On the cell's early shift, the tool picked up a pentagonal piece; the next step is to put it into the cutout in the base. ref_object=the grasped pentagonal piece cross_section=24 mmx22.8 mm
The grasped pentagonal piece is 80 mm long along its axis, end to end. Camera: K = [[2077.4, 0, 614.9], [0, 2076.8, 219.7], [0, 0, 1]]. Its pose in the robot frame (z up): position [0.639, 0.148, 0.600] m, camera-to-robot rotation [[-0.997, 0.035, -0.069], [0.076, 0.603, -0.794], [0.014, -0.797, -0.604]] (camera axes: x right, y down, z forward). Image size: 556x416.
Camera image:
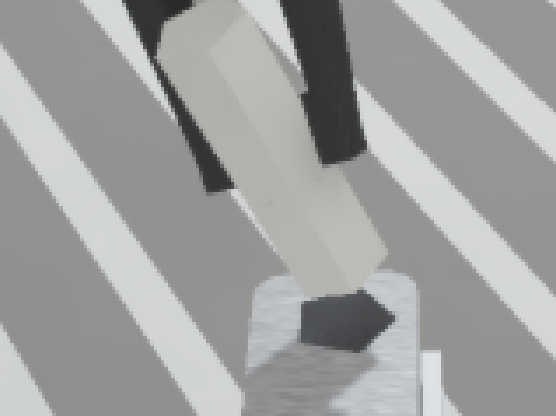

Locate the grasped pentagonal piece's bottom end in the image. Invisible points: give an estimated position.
(343, 267)
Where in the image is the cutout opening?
(344, 320)
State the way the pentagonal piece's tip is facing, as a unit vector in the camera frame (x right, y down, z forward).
[0.35, 0.72, 0.60]
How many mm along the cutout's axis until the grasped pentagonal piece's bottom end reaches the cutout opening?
20 mm
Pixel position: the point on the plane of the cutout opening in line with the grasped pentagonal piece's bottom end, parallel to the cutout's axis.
(348, 325)
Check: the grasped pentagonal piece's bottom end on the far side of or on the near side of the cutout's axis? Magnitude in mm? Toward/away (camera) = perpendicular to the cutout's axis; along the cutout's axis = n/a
near side, 2 mm
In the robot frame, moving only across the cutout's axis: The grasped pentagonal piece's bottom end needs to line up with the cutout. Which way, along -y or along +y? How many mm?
-y, 2 mm
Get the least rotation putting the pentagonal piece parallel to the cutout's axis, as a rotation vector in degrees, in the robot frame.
[1, -21, 0]
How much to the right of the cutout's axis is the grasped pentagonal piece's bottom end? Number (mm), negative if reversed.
1
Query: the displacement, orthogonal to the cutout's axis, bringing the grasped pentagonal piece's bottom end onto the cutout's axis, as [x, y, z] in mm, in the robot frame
[1.3, -2.0, 0.0]
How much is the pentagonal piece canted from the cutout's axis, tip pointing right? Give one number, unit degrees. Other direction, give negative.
21
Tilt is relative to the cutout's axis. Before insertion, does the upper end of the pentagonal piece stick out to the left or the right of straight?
left
